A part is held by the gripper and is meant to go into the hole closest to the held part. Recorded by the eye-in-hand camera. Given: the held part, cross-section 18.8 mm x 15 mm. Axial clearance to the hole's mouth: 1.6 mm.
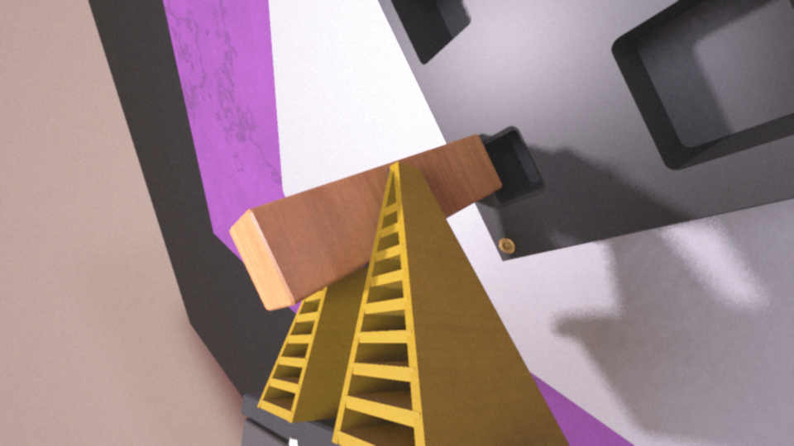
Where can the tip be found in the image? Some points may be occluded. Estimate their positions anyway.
[472, 168]
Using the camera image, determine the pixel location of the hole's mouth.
[505, 169]
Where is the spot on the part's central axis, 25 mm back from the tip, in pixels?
[425, 189]
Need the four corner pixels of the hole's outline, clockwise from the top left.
[472, 151], [513, 128], [542, 188], [497, 205]
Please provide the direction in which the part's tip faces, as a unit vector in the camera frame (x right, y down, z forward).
[0.69, -0.33, 0.64]
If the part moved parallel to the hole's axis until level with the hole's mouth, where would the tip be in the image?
[475, 167]
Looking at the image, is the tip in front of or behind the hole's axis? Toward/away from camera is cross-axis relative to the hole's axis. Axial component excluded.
behind
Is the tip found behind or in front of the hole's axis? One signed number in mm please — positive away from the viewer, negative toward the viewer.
9.5
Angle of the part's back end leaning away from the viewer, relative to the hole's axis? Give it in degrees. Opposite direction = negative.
0
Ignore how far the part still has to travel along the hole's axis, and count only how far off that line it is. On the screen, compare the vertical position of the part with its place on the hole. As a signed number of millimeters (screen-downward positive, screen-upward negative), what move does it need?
+4.8 mm
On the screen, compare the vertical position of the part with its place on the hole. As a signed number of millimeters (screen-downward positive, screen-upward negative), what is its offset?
-4.8 mm
